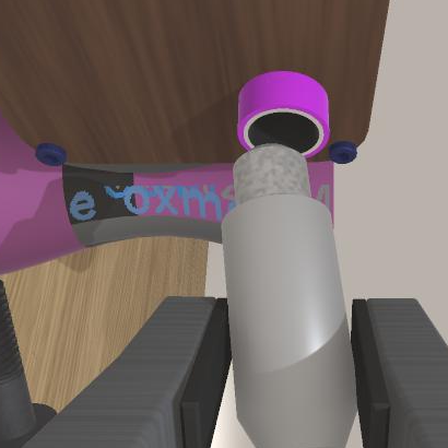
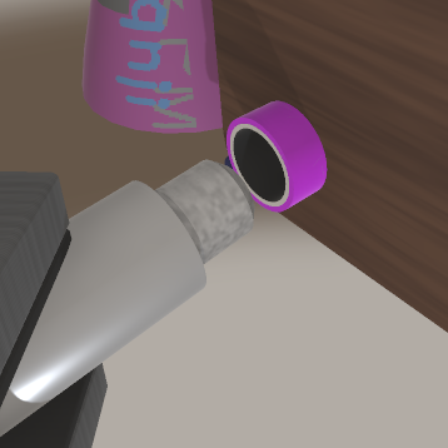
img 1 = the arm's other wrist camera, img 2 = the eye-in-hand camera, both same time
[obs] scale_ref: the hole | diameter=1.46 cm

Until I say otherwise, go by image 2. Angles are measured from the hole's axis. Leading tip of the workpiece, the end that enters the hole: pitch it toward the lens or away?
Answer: Away

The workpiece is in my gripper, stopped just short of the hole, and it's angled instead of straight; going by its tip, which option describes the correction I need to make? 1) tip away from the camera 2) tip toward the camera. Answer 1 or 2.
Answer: 1

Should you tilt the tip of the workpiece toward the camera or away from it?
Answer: away

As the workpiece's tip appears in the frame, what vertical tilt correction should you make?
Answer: Tip tilted down

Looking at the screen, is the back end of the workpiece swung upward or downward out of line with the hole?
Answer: downward

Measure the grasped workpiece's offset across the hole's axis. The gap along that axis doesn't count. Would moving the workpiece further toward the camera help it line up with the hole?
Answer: No

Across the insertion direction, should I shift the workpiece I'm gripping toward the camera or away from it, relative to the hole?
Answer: I should shift it away from the camera.

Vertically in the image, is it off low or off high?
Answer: Low

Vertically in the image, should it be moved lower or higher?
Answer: Higher
